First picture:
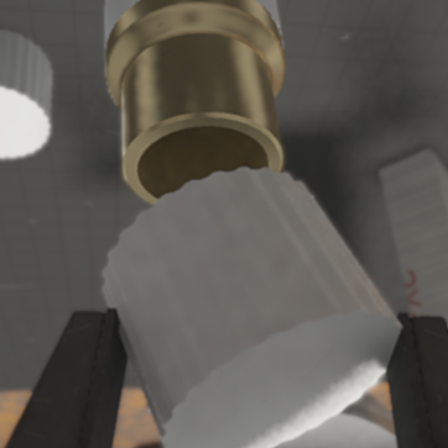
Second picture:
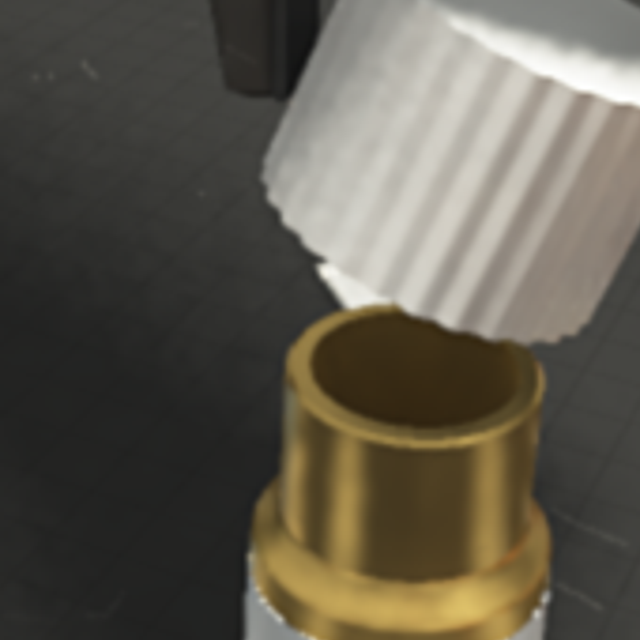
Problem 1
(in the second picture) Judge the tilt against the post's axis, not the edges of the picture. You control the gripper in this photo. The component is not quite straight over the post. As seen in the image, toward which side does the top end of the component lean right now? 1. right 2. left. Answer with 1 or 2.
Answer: 1

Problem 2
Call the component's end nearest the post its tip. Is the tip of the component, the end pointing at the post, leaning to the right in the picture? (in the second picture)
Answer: No

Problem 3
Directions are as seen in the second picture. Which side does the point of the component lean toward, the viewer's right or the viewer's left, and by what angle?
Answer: The viewer's left, 20°

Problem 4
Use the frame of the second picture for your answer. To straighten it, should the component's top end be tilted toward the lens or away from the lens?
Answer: Toward the lens, 4 degrees.

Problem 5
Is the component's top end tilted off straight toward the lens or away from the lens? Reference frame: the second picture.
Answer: Away from the lens, 4 degrees.

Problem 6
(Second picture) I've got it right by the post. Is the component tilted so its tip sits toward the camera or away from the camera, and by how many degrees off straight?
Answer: Tip toward the camera, 4°
